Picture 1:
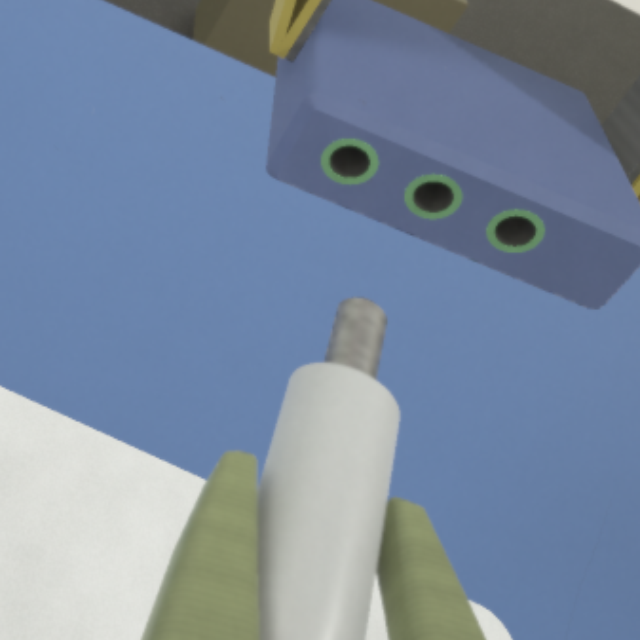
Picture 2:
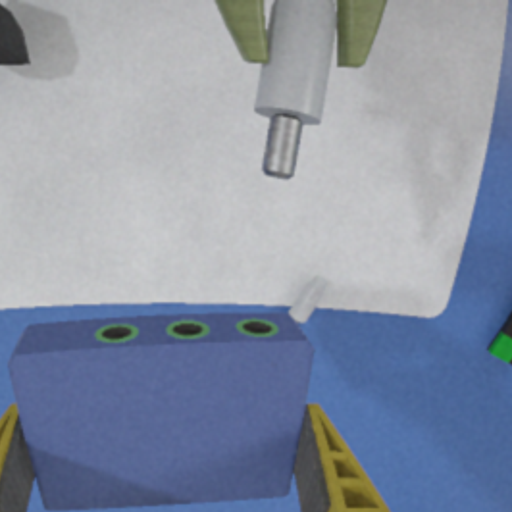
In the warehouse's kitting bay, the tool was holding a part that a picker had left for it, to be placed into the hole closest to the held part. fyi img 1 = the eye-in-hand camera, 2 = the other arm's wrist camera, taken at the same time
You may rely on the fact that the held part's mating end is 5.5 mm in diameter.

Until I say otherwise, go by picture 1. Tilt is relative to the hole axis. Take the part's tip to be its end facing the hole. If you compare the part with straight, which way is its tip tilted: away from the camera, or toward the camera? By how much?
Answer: Toward the camera, 4 degrees
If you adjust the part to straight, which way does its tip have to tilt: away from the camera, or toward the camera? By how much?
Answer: Away from the camera, 4 degrees
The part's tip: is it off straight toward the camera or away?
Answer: Toward, by 4°.
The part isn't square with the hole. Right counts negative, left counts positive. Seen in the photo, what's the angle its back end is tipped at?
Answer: 13°
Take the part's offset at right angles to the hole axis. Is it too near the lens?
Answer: Yes
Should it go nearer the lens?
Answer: No
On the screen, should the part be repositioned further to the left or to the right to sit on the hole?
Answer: It should be repositioned further to the left.
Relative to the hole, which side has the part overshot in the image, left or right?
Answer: Right
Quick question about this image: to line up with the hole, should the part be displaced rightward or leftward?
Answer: It should be displaced leftward.
